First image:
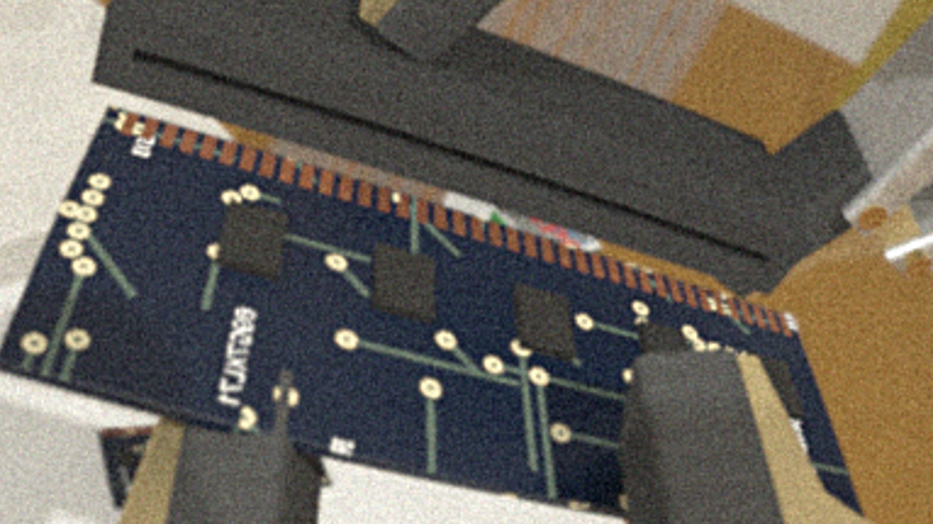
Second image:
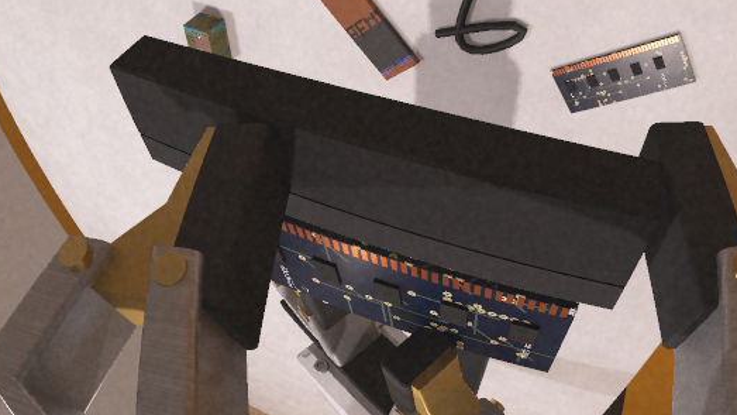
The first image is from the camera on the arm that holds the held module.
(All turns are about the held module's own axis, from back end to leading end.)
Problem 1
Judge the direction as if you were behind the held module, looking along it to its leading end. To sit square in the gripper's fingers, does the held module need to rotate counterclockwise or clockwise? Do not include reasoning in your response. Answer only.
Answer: counterclockwise
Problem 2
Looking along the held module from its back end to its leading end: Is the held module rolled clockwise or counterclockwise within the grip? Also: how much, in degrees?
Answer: clockwise, 25 degrees
